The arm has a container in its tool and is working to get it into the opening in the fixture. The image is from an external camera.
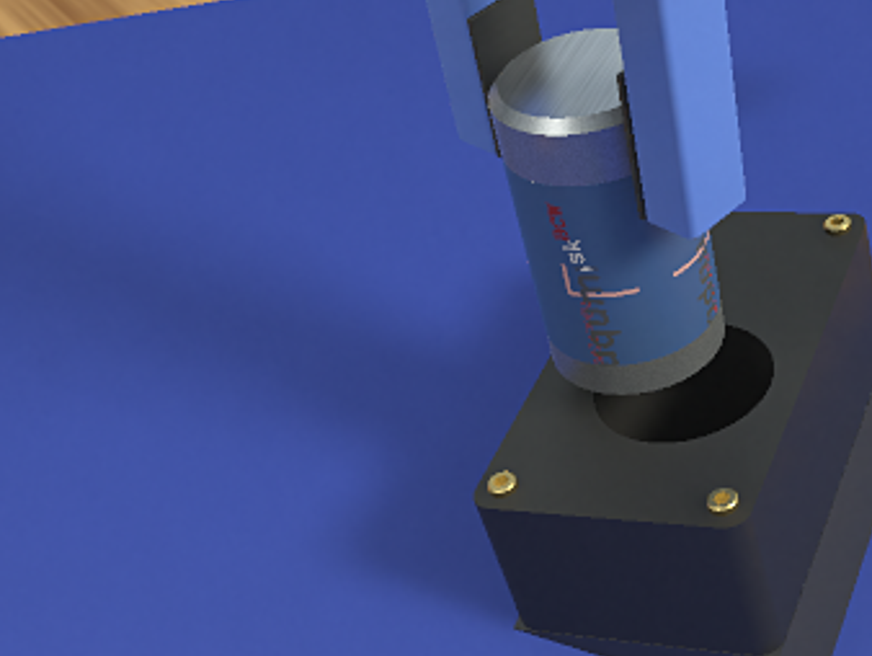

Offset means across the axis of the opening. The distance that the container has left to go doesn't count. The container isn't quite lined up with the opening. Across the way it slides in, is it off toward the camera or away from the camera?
away
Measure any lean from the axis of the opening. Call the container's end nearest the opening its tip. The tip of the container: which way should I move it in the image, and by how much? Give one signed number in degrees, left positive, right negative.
-3°
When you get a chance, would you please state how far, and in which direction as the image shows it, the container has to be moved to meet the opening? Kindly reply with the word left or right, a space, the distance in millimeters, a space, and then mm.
right 6.3 mm
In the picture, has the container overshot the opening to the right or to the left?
It has overshot to the left.
